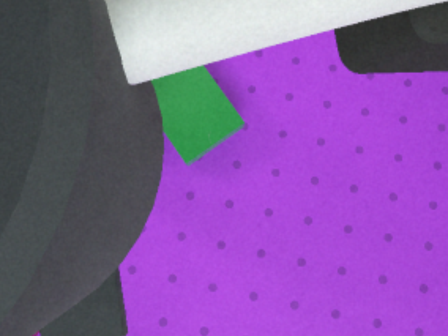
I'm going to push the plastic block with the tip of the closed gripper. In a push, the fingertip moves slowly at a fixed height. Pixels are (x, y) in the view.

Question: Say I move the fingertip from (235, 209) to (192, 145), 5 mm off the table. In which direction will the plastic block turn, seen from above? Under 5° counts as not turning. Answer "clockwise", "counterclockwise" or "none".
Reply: clockwise
